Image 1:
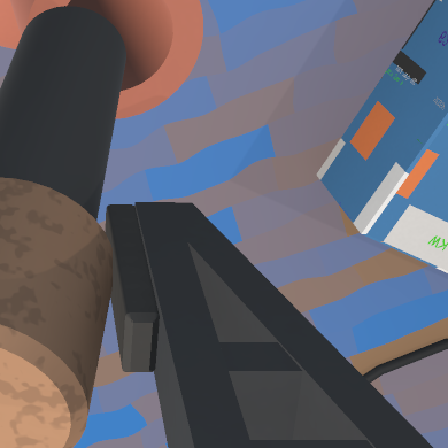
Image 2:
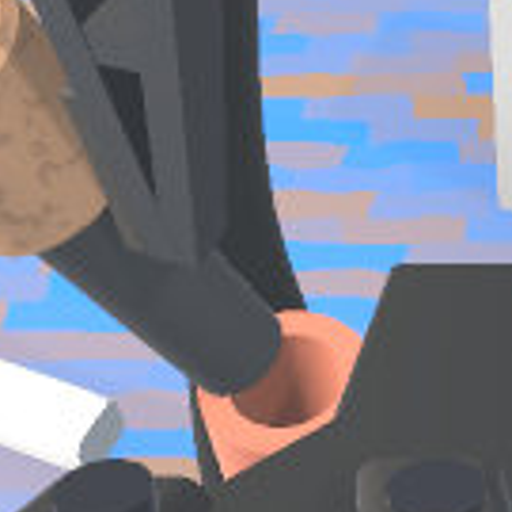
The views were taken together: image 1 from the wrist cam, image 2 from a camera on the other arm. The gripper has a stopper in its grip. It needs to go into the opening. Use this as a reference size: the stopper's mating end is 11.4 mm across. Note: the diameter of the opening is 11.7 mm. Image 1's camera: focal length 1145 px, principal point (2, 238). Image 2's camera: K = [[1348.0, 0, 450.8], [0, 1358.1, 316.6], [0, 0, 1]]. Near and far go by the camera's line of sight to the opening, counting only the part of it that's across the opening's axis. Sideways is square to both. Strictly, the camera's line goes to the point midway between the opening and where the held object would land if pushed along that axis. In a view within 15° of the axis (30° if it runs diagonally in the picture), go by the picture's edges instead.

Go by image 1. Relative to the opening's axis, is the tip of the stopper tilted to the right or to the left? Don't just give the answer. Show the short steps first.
Tip at (72, 53)
30 mm back along its center line: (12, 262)
If it were straight, that would be at (127, 189)
The difference has a component of 139.1 px to the left
At about 13.27 px/mm, that's 139.1 / 13.27 = 10.5 mm
Its tail end leans asin(10.5 / 30) = 20° that way, so its tip points to the right
=> Right
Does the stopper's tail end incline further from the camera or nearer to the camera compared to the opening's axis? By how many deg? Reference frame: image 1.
5° further
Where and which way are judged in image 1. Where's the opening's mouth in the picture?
(114, 36)
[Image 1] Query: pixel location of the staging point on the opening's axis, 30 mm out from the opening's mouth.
(180, 162)
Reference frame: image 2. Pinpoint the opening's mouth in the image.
(285, 379)
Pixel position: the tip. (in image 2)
(237, 349)
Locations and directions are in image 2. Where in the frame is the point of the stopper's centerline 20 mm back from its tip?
(118, 238)
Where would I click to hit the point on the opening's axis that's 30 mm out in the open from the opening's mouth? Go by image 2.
(230, 162)
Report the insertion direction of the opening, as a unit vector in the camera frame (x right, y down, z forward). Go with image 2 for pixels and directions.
[0.06, 0.64, 0.77]
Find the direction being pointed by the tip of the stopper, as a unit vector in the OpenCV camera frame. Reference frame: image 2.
[0.40, 0.50, 0.77]
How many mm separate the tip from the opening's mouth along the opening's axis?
3.3 mm
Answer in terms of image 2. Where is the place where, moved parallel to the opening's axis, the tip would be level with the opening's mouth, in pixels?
(243, 370)
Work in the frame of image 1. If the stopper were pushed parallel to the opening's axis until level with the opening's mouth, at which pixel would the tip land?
(68, 42)
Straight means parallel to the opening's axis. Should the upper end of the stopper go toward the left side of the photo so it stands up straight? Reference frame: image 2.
No
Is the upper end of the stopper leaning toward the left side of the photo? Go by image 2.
Yes
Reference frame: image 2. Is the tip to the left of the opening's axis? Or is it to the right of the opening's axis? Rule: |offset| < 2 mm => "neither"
Left
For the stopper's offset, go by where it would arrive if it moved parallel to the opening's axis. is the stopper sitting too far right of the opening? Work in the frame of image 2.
no
